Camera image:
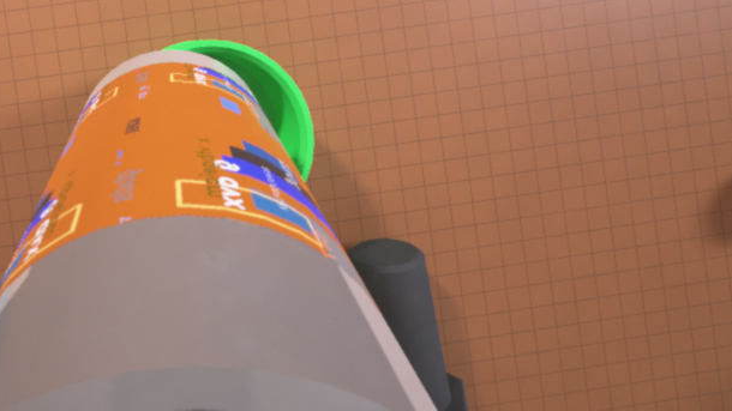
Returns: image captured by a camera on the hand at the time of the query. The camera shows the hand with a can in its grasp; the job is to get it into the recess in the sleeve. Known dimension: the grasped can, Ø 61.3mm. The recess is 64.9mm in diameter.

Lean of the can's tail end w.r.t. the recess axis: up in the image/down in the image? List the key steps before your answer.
Leading end at (171, 137)
50 mm back along its center line: (175, 223)
If it were straight, that would be at (178, 169)
The difference has a component of 56.2 px down in the image
At about 4.3 px/mm, that's 56.2 / 4.3 = 13.1 mm
Its tail end leans asin(13.1 / 50) = 15° that way, so its leading end points up in the image
Answer: down
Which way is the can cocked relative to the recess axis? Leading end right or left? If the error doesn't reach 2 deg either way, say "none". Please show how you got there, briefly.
Leading end at (171, 137)
50 mm back along its center line: (175, 223)
If it were straight, that would be at (178, 169)
The difference has a component of 2.6 px left
At about 4.32 px/mm, that's 2.6 / 4.32 = 0.6 mm
Its tail end leans asin(0.6 / 50) = 1° that way, so its leading end points right
Answer: none
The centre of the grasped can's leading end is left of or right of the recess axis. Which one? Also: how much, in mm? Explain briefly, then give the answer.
Leading end at (171, 137), recess at (211, 142)
Gap along the axis ≈ 8.9 mm
Pushed straight in, it lands at (170, 133)
Its miss has a component of 40.8 px left
Scale that way ≈ 2.81 px/mm
Offset = 40.8 / 2.81 = 14.5 mm
Answer: left, 14.5 mm
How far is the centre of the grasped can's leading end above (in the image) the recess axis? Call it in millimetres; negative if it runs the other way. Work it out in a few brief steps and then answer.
Leading end at (171, 137), recess at (211, 142)
Gap along the axis ≈ 8.9 mm
Pushed straight in, it lands at (170, 133)
Its miss has a component of 9.4 px up in the image
Scale that way ≈ 2.8 px/mm
Offset = 9.4 / 2.8 = 3.4 mm
Answer: 3.4
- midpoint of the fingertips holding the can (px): (177, 381)
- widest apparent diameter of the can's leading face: 170 px
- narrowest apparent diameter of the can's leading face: 156 px
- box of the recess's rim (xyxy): [121, 52, 301, 232]
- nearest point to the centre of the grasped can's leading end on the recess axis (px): (214, 146)
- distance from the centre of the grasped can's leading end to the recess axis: 14.9 mm
